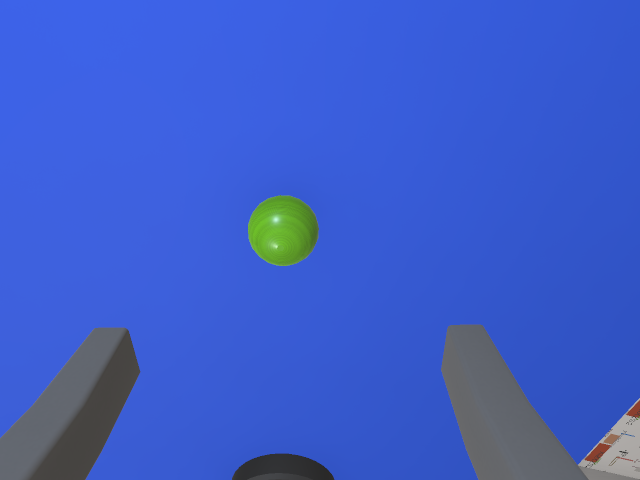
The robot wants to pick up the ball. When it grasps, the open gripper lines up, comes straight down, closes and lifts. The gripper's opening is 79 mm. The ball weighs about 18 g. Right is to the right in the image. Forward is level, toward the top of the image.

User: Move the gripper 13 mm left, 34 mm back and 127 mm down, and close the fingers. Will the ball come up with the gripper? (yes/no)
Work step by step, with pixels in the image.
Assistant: Open fingertips: (210, 234) and (357, 233)
Their height above the table: 22 mm
Way in: clear.
The fingers overlap it by 16 mm from their tips.
Width at the pads: 37 mm
Once gripped, the pads press on it about 10° from head-on.
Weight: about 18 g
Center of mass: (283, 230), 1 mm horizontally from the middle of where it's gripped
The pads can hold that.
Answer: yes
